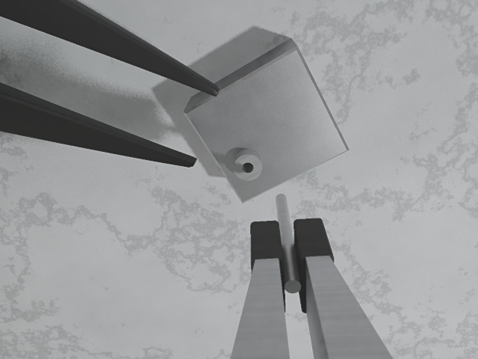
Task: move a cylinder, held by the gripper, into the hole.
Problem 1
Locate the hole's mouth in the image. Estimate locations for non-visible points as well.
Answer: [247, 167]
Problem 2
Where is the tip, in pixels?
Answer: [281, 198]
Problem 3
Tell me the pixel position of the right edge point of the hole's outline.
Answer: [253, 167]
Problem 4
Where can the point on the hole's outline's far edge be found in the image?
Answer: [248, 172]
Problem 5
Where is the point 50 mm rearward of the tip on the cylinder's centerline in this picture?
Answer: [290, 272]
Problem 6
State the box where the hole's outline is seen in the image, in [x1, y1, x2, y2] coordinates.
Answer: [242, 162, 253, 172]
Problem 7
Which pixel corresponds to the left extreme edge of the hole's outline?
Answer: [242, 168]
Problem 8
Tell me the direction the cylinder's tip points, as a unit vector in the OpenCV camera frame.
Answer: [0.04, -0.38, 0.92]
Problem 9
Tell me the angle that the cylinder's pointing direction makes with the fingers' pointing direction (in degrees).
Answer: 3°
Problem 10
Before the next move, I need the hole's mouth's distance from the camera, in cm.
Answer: 18.5 cm
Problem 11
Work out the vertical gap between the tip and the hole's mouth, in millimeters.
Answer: 24.0 mm
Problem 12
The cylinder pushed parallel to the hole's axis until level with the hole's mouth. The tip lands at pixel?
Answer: [277, 174]
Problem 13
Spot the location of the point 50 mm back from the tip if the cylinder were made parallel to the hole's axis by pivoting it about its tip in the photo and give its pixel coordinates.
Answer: [293, 279]
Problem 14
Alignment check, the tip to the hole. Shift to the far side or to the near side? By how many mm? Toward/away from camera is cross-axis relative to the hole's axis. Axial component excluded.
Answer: near side, 4.1 mm
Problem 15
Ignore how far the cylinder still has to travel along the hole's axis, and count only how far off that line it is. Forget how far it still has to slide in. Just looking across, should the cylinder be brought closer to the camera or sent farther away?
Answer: closer
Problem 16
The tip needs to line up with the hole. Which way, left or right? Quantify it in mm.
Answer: left, 13.0 mm
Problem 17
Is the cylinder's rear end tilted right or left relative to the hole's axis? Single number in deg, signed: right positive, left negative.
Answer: -1
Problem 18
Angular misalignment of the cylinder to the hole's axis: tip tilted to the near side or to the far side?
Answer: far side
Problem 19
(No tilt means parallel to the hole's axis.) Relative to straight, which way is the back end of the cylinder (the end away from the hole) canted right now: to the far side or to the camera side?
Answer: Camera side
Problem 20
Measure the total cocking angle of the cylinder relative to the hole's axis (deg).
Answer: 3°
